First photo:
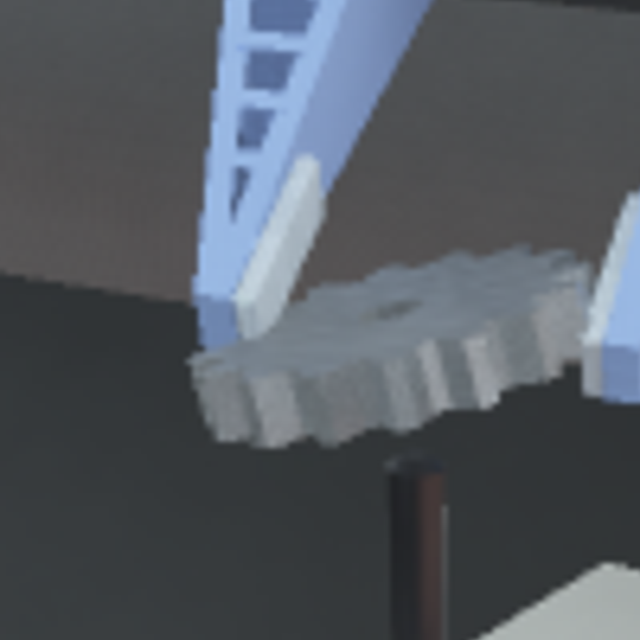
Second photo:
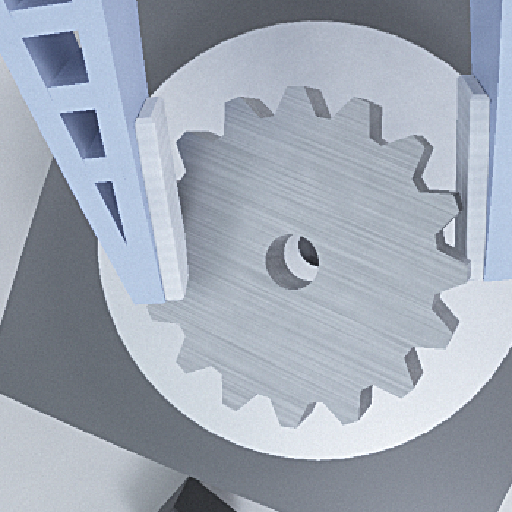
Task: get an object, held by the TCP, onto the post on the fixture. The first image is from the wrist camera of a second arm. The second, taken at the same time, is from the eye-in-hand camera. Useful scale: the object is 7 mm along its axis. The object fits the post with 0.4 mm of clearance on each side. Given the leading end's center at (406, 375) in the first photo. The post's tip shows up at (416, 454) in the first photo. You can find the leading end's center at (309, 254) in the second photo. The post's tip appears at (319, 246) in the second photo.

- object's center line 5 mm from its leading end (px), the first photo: (394, 330)
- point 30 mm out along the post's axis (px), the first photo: (411, 177)
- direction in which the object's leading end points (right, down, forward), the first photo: [0.22, 0.94, 0.26]
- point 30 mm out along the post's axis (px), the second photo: (304, 278)
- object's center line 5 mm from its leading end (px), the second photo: (297, 259)
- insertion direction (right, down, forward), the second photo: [0.10, -0.14, 0.98]
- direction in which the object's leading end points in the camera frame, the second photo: [0.33, -0.15, 0.93]
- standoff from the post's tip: 0.87 cm
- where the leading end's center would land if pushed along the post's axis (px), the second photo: (313, 247)
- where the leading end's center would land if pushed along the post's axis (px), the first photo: (408, 453)
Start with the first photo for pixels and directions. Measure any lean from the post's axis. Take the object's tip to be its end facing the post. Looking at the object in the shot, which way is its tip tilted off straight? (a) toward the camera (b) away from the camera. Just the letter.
a
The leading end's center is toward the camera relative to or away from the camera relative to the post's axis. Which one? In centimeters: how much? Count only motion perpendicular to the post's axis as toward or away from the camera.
away, 0.02 cm
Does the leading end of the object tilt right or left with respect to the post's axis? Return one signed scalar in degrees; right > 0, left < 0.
12.9
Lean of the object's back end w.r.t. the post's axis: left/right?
left
